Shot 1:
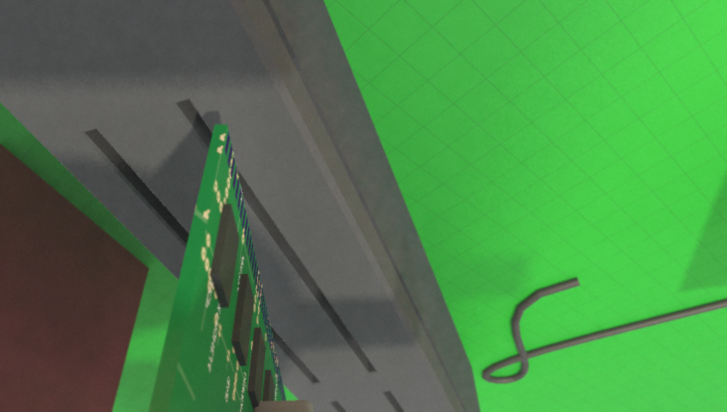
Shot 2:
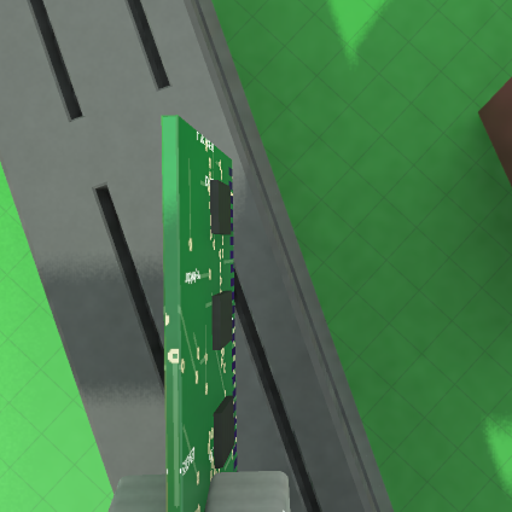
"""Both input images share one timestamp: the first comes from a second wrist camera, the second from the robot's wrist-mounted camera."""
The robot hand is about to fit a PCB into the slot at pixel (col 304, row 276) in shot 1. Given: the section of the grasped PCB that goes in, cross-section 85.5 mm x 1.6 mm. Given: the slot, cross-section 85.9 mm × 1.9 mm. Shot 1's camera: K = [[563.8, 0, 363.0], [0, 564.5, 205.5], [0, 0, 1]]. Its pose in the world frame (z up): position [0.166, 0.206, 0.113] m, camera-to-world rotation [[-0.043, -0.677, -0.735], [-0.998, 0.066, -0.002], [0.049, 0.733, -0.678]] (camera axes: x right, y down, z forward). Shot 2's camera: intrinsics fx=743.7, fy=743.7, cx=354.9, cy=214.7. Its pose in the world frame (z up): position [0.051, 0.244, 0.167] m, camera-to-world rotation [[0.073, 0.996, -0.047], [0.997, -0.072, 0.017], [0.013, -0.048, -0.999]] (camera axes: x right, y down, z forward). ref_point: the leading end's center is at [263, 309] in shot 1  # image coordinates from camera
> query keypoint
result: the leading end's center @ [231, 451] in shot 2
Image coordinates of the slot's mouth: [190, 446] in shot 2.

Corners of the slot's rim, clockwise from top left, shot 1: [182, 114], [195, 110], [374, 369], [366, 370]

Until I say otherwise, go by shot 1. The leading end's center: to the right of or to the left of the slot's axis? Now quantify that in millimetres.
Left, 7 mm

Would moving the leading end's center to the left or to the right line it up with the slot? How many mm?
Right, 7 mm

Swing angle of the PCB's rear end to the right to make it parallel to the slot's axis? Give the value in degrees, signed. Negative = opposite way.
+1
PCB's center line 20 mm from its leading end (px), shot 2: [208, 497]
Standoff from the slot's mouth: 7 mm

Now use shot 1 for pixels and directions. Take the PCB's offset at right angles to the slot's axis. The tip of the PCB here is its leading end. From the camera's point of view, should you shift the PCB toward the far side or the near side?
The near side
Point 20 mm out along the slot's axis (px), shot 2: [157, 487]
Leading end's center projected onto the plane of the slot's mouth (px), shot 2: [238, 439]

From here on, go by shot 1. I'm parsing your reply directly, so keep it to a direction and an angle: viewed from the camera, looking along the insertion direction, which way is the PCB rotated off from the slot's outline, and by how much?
clockwise 19°

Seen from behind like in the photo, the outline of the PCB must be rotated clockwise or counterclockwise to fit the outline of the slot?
counterclockwise
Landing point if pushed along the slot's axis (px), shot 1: [265, 280]
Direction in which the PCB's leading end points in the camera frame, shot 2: [-0.03, 0.04, 1.00]
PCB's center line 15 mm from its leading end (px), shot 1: [255, 388]
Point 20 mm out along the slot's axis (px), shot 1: [301, 375]
